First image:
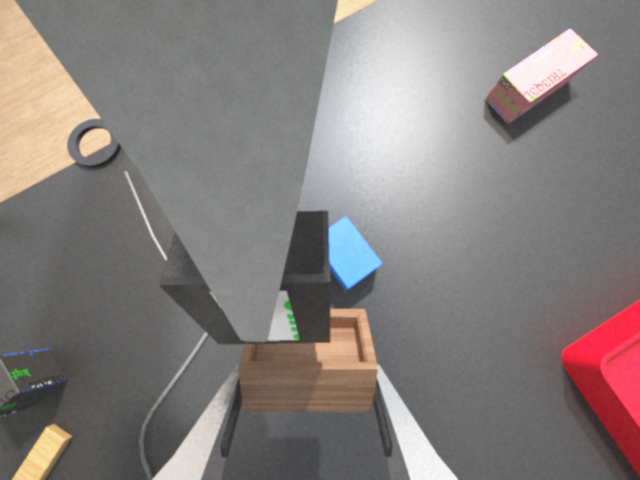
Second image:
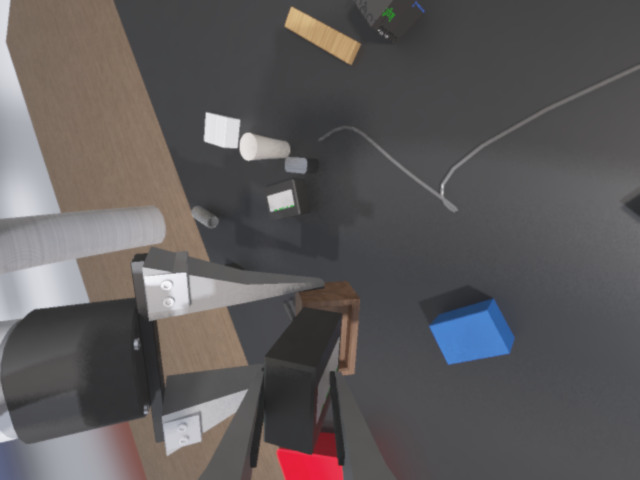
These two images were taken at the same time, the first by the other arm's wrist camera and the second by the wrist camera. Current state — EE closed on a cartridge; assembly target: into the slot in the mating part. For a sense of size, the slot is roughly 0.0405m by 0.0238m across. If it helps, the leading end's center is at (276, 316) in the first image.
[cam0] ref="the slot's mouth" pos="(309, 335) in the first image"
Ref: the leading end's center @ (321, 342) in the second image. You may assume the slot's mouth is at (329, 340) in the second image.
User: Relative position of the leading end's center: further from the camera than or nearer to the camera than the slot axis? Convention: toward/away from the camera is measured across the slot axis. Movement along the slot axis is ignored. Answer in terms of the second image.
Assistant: nearer
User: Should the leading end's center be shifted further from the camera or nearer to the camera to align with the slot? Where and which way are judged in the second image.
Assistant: further
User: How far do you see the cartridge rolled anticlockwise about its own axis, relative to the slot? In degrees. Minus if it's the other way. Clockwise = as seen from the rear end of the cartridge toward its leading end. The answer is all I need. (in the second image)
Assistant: -1
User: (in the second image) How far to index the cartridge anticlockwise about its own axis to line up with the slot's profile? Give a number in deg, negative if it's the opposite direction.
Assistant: 1
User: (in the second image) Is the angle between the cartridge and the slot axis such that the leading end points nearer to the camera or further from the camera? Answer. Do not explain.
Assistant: further
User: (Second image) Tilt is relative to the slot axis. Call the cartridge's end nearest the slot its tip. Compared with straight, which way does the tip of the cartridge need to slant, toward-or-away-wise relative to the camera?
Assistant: Toward the camera
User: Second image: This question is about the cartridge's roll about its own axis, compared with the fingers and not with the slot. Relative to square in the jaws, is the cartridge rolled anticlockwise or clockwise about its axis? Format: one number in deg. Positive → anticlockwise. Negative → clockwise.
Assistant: -1
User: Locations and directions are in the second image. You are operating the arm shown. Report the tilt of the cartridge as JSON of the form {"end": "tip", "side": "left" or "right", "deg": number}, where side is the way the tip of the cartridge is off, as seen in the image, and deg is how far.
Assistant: {"end": "tip", "side": "right", "deg": 25}
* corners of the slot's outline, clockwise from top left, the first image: (261, 314), (357, 315), (365, 360), (251, 359)
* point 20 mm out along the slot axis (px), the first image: (309, 294)
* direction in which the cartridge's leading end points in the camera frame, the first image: [0.03, 0.56, 0.83]
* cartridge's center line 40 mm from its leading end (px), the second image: (292, 398)
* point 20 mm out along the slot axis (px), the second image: (339, 364)
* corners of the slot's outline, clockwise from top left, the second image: (309, 309), (352, 305), (348, 369), (307, 373)
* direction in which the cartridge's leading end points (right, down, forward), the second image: [0.27, -0.20, 0.94]
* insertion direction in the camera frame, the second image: [-0.21, -0.28, 0.94]
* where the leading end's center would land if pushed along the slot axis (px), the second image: (314, 324)
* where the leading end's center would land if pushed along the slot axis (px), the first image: (278, 352)
